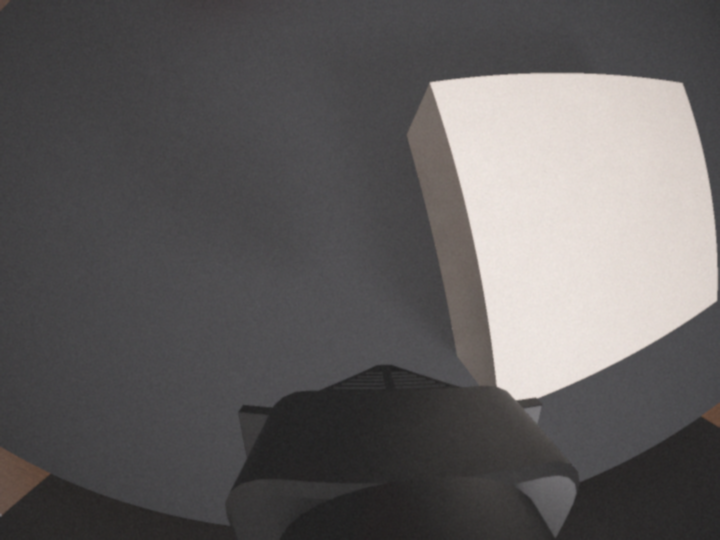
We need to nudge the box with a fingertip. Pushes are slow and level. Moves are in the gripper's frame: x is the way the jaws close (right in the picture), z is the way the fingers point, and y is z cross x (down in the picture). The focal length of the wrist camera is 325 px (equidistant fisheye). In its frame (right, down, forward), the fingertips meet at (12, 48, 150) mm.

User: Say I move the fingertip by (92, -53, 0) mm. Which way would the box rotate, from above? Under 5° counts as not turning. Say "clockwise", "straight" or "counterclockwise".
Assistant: straight

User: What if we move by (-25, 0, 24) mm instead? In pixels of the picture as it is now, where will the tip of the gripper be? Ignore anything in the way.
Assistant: (335, 354)

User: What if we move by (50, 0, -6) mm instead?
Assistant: (488, 371)

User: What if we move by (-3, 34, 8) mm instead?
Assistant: (377, 422)

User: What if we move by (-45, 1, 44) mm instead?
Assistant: (306, 342)

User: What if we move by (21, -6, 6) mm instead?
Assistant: (426, 354)

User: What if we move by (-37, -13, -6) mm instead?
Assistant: (303, 350)

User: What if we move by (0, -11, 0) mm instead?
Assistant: (384, 350)
